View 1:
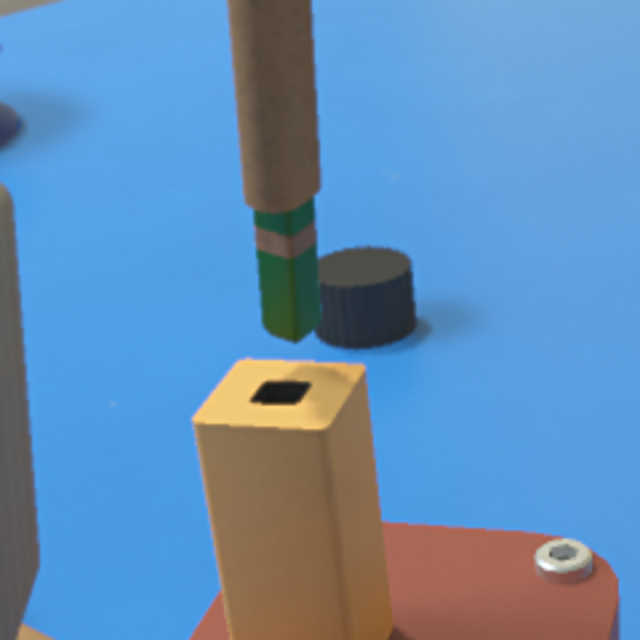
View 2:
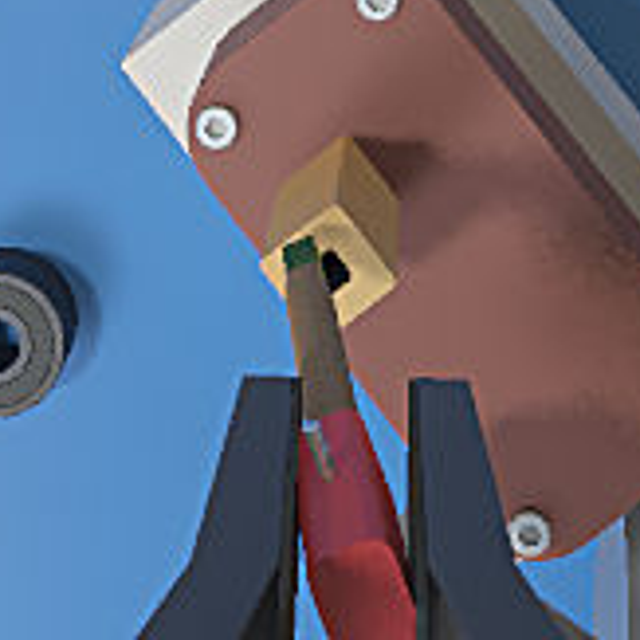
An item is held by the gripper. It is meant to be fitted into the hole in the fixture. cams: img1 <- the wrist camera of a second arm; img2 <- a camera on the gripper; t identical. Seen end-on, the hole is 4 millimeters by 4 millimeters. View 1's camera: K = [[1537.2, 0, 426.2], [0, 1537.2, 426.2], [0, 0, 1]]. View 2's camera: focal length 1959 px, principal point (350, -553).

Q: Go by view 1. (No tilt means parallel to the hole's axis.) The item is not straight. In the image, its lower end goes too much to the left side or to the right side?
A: left

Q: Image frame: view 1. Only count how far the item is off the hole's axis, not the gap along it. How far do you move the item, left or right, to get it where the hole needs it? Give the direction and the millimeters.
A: 2 mm left

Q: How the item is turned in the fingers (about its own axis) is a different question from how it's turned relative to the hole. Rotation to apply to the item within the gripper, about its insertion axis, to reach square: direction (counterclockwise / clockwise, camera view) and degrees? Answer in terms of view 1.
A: clockwise, 22°

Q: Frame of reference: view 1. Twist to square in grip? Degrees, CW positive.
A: +22°

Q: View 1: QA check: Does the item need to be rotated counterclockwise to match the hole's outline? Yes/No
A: Yes

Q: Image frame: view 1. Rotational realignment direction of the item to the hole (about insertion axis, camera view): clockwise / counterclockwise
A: counterclockwise

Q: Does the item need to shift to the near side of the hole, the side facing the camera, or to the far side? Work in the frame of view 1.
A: near

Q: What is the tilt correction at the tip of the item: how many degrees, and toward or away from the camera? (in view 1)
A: 7° toward the camera
